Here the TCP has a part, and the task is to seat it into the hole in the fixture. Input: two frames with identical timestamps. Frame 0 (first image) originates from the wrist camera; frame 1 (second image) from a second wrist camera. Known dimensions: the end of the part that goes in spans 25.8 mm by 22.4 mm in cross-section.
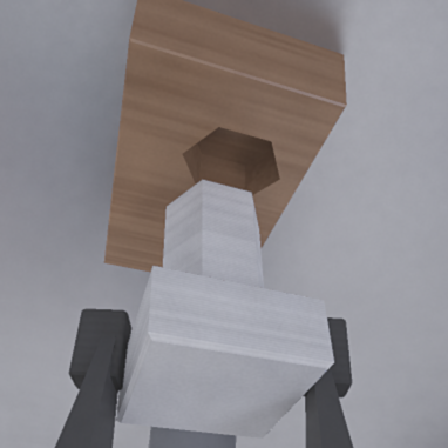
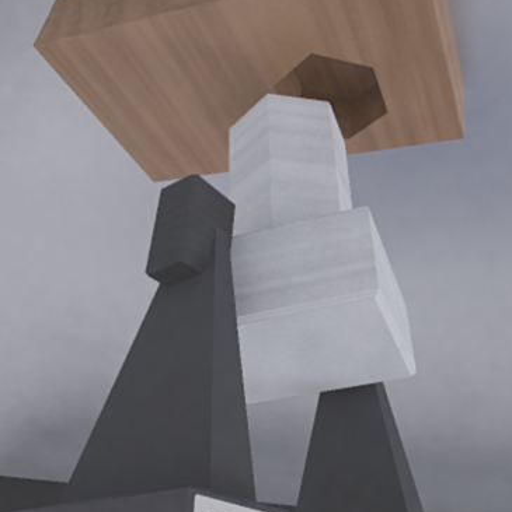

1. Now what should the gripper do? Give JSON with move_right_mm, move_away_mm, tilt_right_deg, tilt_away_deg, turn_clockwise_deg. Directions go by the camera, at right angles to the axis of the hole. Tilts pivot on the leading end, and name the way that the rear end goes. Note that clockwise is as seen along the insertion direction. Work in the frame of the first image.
{"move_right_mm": 3.9, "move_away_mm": -7.7, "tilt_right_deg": -4, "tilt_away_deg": 10, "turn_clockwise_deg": -3}
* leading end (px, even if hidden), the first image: (214, 215)
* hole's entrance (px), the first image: (232, 166)
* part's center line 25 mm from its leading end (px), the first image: (215, 287)
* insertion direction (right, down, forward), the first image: [0.04, -0.90, 0.42]
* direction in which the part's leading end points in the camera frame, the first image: [-0.05, -0.83, 0.56]
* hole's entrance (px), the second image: (331, 99)
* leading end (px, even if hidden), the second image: (288, 132)
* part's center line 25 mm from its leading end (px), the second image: (293, 223)
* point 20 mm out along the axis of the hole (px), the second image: (321, 167)
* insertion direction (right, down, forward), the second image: [0.11, -0.87, 0.48]
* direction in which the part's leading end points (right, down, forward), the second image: [-0.07, -0.86, 0.50]
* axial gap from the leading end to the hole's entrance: 10 mm
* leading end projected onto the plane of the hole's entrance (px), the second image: (294, 98)
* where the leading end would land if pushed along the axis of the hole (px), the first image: (216, 185)

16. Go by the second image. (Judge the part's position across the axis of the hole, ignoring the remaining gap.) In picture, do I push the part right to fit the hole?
Yes
